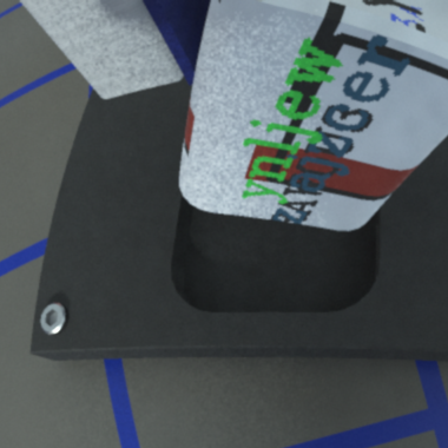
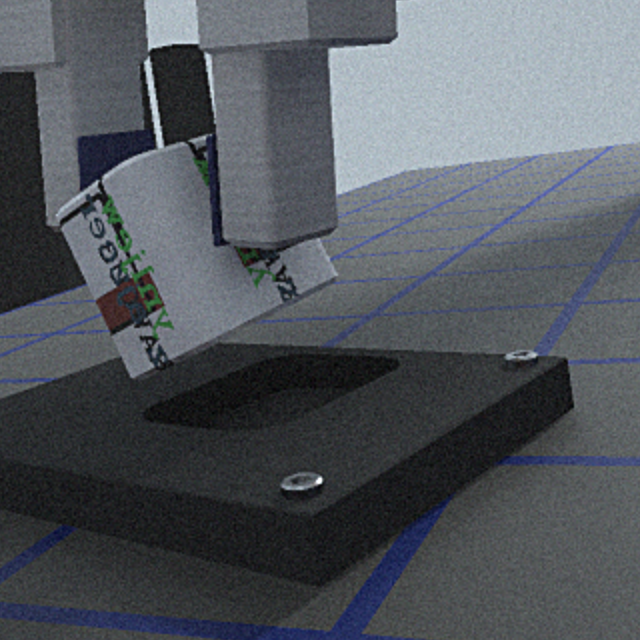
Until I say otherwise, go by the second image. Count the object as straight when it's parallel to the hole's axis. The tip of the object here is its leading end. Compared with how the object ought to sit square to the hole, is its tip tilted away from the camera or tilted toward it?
Toward it
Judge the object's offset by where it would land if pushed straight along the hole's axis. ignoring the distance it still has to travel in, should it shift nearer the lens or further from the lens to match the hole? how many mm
further from the lens, 2 mm
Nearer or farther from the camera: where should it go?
farther
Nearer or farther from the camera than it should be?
nearer
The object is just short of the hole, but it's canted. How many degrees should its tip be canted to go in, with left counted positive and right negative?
+17°
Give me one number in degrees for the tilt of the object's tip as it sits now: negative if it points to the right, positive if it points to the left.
-17°
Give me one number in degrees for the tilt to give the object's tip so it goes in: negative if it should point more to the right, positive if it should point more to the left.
+17°
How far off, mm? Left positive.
4 mm
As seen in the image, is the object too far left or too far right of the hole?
Too far left
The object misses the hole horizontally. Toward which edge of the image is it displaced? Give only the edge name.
left
